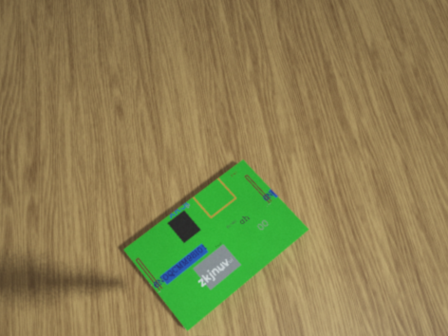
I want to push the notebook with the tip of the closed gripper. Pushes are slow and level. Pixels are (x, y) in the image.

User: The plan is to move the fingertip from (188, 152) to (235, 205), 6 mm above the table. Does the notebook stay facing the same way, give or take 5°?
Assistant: No.
